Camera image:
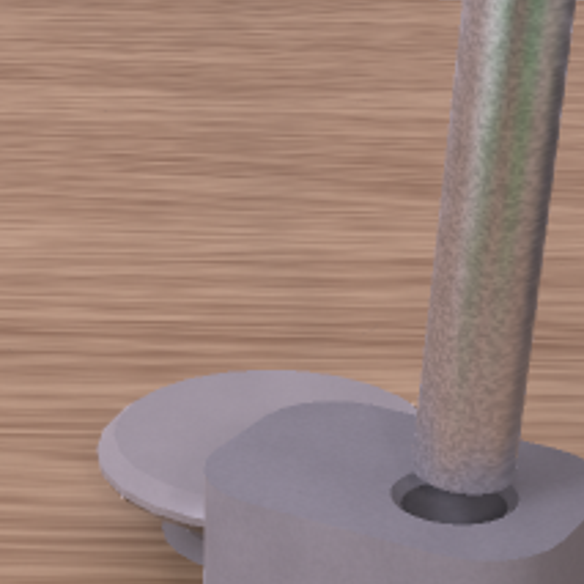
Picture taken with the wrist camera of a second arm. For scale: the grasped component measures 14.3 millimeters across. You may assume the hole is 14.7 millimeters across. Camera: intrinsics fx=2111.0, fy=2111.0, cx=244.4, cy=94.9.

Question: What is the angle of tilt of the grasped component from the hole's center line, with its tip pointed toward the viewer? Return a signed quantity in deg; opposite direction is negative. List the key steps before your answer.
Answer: If it were straight, the grasped component would be seen about 65° from end-on
It's seen about 62° from end-on
Its top leans 65 - 62 = 3° toward the viewer, so its tip points away from the viewer
Final answer: -3
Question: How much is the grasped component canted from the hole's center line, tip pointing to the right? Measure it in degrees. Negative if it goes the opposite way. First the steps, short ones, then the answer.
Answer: Tip at [463, 468]
50 mm back along its center line: [504, 126]
If it were straight, that would be at [476, 117]
The difference has a component of 28.0 px to the right
At about 7.72 px/mm, that's 28.0 / 7.72 = 3.6 mm
Its top leans asin(3.6 / 50) = 4° that way, so its tip points to the left
Final answer: -4
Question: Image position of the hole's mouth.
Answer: [454, 495]
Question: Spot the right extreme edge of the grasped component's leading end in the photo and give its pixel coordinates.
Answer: [515, 474]
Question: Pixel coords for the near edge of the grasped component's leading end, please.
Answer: [462, 493]
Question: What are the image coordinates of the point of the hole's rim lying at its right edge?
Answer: [508, 498]
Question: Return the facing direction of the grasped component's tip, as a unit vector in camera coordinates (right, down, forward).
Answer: [-0.07, 0.94, 0.33]
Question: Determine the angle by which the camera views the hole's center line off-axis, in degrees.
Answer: 64°
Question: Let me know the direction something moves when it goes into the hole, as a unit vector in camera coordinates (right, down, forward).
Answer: [-0.01, 0.97, 0.26]
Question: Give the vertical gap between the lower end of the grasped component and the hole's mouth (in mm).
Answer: 3.6 mm
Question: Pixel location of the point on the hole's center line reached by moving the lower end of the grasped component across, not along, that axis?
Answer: [455, 471]
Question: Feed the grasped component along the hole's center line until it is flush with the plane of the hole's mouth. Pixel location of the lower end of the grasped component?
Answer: [462, 492]
